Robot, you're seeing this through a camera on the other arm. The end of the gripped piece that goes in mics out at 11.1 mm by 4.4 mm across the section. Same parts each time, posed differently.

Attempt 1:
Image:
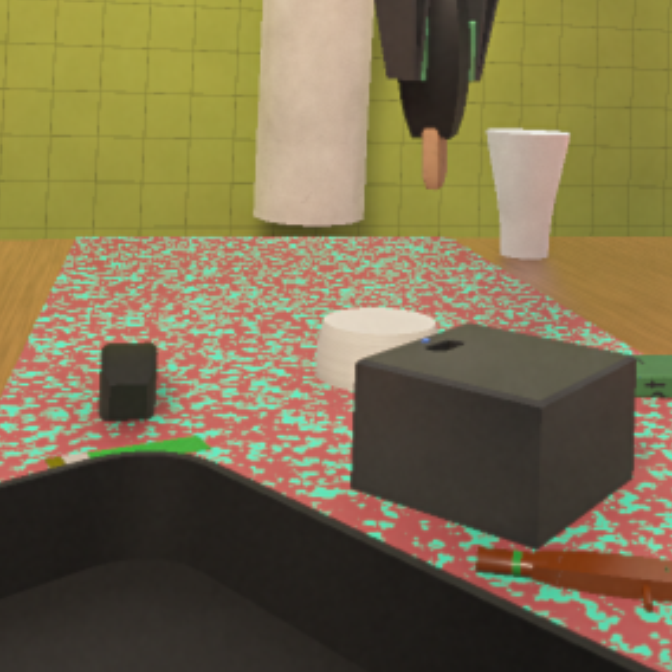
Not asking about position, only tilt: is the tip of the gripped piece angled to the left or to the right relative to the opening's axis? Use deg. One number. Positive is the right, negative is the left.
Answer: 2
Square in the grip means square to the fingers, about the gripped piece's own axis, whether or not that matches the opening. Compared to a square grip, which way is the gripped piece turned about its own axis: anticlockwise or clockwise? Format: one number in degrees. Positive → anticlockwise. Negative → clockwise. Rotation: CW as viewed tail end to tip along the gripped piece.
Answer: 21

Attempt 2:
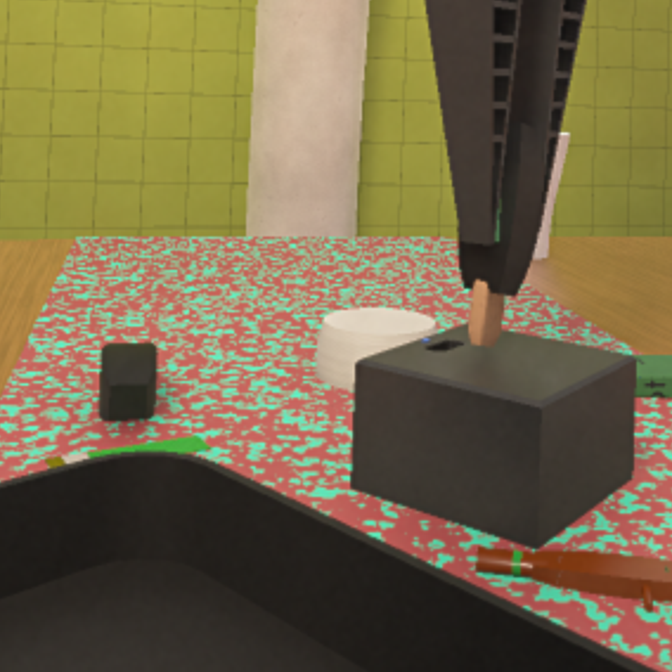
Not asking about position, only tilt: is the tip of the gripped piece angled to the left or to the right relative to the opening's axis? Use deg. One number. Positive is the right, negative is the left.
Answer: -6
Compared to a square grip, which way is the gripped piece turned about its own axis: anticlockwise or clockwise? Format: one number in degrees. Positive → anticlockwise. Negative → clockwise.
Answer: 0

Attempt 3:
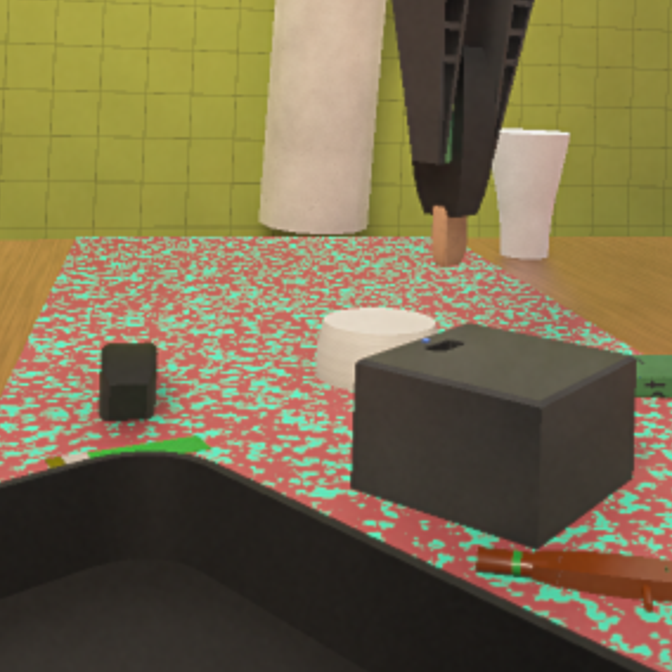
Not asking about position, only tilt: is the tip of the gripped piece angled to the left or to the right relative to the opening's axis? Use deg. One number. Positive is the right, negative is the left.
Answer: 0
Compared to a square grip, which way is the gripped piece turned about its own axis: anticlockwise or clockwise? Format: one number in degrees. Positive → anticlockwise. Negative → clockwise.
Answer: 0

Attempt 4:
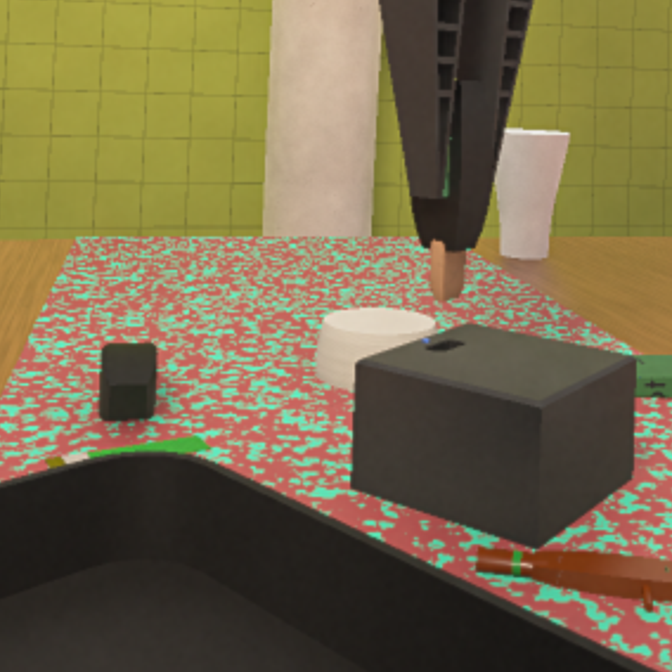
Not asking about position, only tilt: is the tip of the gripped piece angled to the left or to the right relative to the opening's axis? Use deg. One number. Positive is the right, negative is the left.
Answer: 0
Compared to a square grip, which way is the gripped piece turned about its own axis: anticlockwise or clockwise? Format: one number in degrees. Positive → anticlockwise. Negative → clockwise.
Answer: 0

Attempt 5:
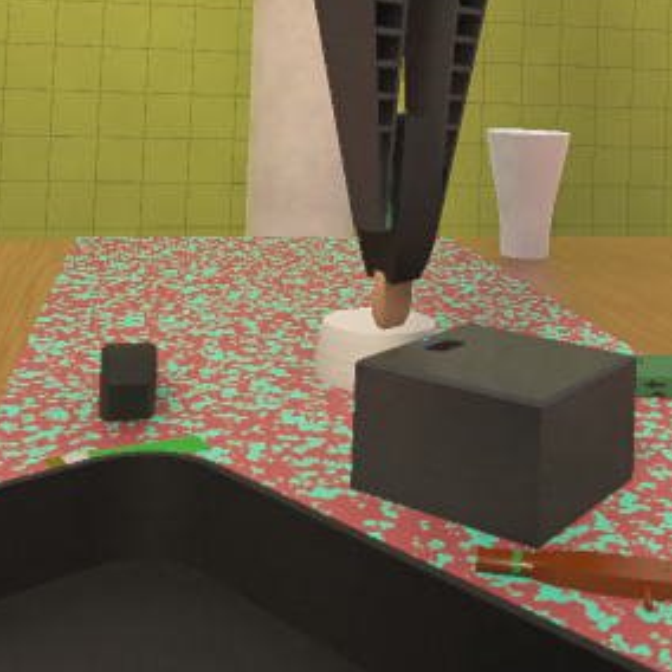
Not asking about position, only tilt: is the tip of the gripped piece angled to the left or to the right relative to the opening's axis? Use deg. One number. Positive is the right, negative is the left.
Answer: -2
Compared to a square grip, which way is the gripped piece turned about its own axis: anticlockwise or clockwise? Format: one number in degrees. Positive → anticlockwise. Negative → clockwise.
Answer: -9

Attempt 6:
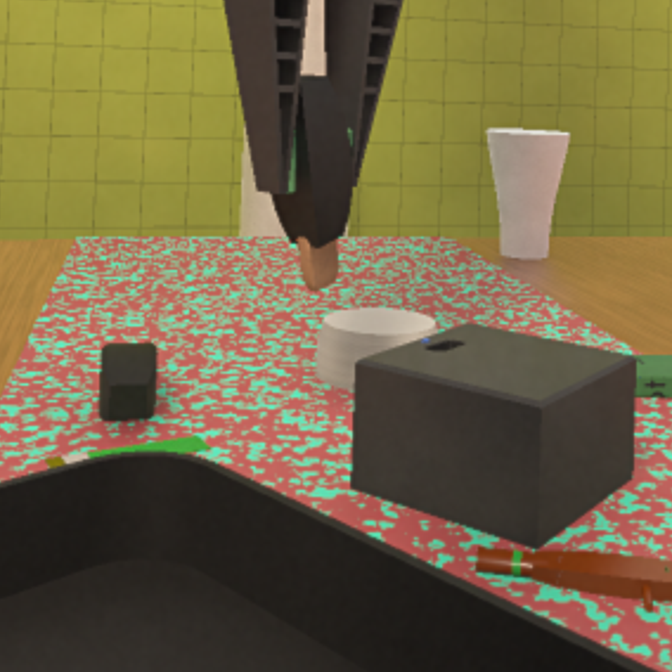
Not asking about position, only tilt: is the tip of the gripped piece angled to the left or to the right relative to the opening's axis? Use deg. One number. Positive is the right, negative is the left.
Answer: 7
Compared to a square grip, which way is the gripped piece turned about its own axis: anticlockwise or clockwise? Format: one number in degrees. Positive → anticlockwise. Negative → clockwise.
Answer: 0

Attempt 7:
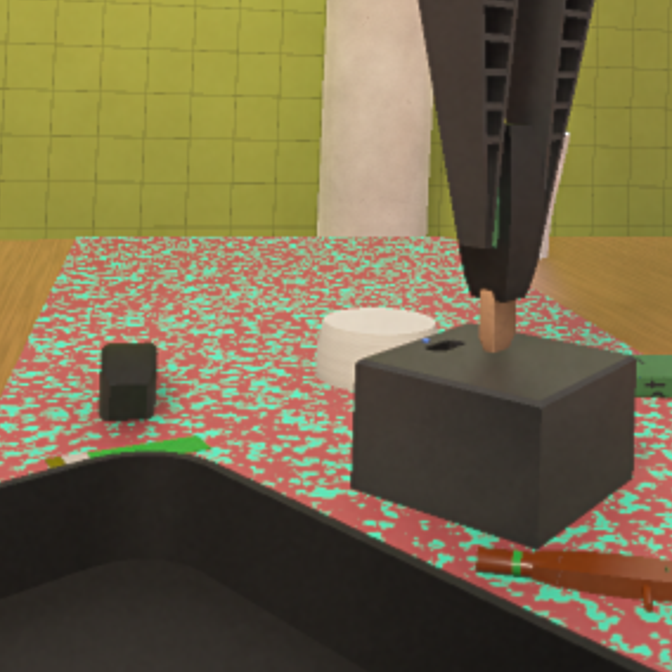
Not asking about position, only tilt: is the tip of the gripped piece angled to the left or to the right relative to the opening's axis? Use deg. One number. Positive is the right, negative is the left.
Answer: 0
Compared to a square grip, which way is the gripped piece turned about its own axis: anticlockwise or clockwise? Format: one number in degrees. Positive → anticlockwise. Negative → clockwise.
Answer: 0
